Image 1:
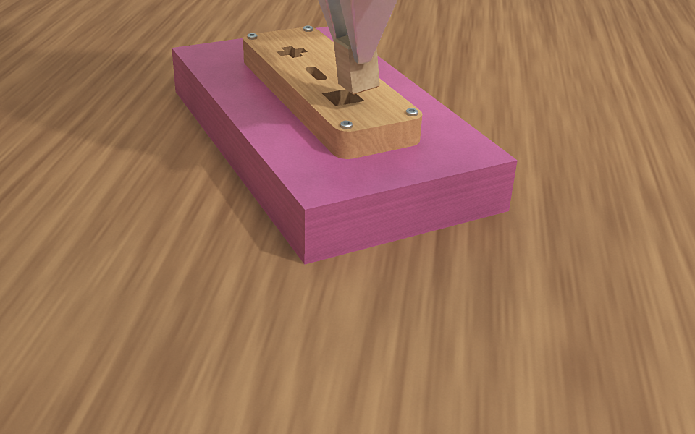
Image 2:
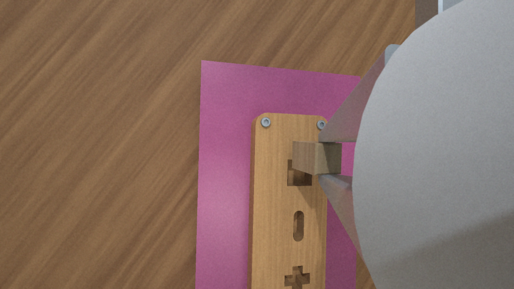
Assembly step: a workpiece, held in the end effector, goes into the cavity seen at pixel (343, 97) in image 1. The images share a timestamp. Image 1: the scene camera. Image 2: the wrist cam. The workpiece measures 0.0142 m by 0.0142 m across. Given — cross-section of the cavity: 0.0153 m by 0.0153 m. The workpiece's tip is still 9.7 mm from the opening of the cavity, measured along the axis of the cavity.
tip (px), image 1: [359, 86]
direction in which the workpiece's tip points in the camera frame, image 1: [0.09, 0.83, 0.55]
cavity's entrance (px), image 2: [299, 172]
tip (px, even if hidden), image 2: [303, 154]
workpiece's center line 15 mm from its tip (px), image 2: [319, 157]
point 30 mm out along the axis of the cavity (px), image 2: [325, 180]
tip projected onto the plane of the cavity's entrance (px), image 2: [296, 153]
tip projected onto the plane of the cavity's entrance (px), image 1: [358, 105]

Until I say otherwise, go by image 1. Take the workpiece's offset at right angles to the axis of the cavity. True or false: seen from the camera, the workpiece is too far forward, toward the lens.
True

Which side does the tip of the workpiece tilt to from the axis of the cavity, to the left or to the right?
right

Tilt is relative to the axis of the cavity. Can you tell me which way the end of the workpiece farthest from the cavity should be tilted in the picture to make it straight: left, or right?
Right
